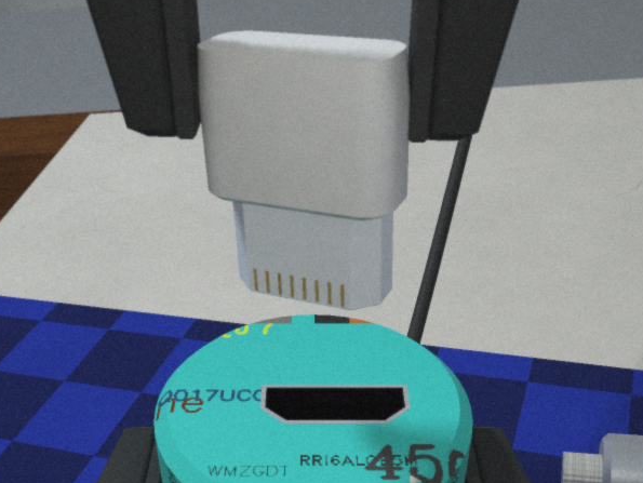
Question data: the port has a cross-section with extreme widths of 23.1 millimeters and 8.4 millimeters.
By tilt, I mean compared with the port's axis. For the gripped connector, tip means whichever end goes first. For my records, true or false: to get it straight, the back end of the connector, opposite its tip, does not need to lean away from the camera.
True

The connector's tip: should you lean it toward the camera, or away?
away

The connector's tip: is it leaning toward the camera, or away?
toward

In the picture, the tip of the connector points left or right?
right

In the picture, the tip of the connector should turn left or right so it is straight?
left

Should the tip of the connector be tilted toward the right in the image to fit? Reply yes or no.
no

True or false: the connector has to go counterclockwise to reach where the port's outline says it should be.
True.

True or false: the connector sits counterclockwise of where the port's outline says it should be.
False.

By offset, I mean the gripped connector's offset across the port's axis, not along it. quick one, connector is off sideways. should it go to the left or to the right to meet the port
to the right

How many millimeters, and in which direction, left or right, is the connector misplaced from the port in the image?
4 mm, left

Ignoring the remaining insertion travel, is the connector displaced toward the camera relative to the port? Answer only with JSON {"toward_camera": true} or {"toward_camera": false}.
{"toward_camera": true}
